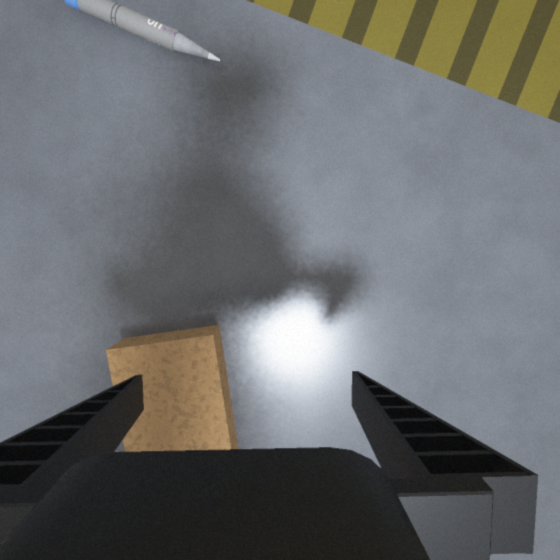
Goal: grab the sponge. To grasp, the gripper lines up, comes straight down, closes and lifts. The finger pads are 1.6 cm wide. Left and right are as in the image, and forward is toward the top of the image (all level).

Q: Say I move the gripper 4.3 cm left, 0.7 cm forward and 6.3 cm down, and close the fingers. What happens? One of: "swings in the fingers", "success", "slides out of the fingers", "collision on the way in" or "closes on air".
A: success
